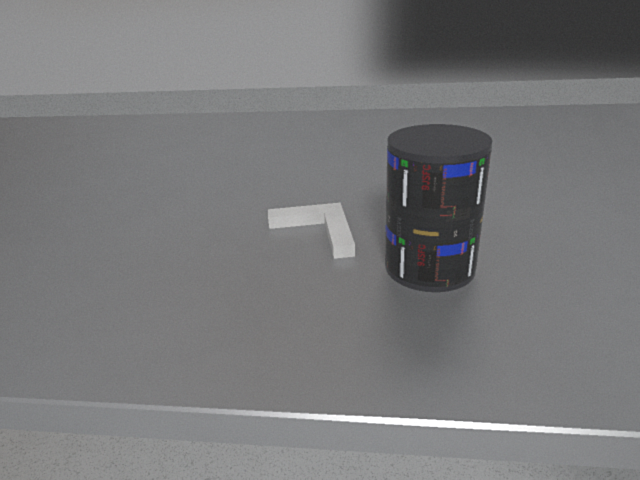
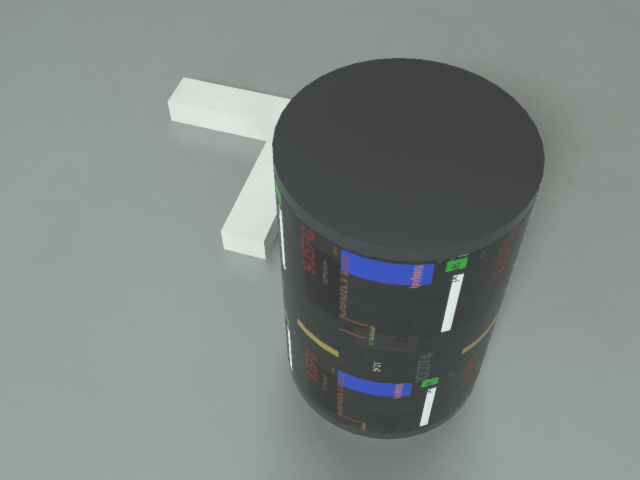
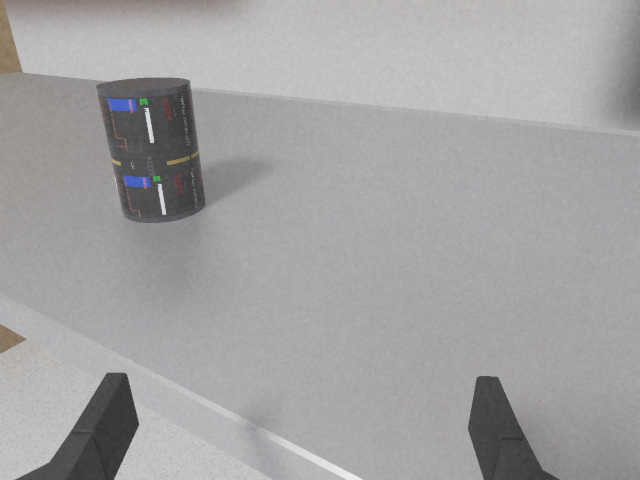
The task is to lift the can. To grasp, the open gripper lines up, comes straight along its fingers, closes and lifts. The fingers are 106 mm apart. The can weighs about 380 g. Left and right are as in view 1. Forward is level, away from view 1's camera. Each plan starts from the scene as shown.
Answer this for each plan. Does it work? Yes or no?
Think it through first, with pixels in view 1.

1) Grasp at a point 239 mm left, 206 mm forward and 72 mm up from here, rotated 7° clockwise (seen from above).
Open fingertips: (391, 125) and (527, 106)
Their height above the table: 128 mm
Way in: clear.
Between the pads: nothing. They close 8 mm to the side of it.
Answer: No

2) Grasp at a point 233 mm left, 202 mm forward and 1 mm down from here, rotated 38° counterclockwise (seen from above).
Open fingertips: (442, 244) and (479, 186)
Their height above the table: 55 mm
Way in: clear.
The fingers overlap it by 15 mm from their tips.
They meet a corner or a slope.
That's too steep for friction to hold.
Answer: No
